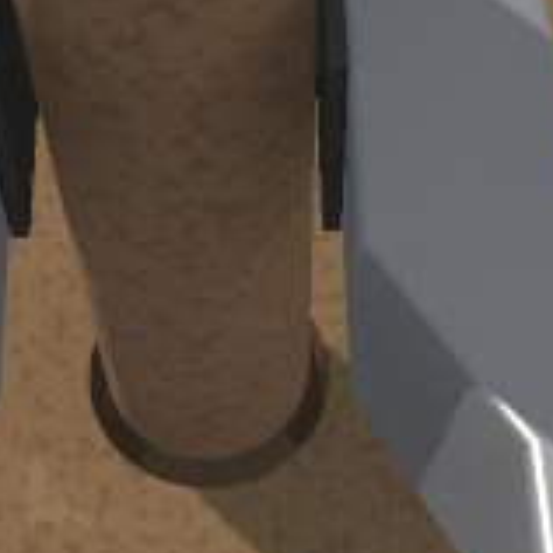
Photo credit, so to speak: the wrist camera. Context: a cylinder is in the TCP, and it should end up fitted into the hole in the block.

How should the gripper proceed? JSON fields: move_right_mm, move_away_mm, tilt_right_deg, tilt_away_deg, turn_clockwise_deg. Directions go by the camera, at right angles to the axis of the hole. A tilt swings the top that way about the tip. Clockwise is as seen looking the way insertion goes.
{"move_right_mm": 0.0, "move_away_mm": -0.7, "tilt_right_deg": 0, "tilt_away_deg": 0, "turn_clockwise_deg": 0}
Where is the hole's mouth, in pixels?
(208, 374)
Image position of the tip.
(207, 364)
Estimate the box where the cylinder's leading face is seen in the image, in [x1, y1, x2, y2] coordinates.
[108, 274, 308, 458]
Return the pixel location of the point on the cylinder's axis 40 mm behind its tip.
(173, 54)
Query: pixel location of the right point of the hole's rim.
(328, 359)
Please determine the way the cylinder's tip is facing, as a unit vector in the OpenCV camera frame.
[0.02, 0.58, 0.81]
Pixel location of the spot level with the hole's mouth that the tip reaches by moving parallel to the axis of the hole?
(208, 365)
